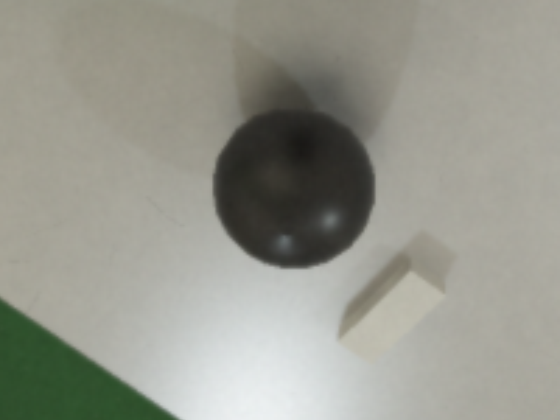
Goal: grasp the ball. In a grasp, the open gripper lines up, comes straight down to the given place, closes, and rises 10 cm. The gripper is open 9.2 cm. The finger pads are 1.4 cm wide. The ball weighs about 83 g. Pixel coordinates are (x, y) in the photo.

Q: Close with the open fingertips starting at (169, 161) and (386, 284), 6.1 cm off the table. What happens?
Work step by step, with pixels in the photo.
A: Way in: clear.
The fingers overlap it by 0.3 cm from their tips.
They meet a corner or a slope.
That's too steep for friction to hold.
Answer: It slips out of the fingers as they lift.
